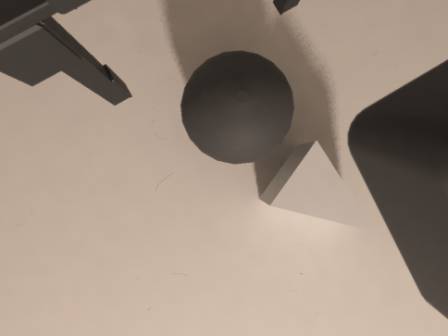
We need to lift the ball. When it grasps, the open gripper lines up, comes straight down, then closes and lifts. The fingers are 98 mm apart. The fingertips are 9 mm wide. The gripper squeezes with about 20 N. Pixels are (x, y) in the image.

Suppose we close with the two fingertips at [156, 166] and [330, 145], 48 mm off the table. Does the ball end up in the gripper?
No.
